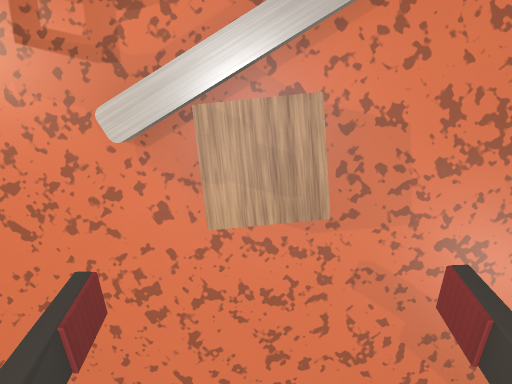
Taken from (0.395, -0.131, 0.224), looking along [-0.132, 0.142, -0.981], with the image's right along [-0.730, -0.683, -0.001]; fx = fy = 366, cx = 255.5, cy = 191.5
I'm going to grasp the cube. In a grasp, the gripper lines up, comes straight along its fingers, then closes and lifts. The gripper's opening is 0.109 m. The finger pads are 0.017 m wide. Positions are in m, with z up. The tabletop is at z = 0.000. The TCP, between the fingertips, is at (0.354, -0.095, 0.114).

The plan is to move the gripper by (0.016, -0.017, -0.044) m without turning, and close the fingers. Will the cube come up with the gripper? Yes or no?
No

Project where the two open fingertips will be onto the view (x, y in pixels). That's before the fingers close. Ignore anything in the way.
(140, 193) and (394, 188)

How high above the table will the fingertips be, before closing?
0.070 m
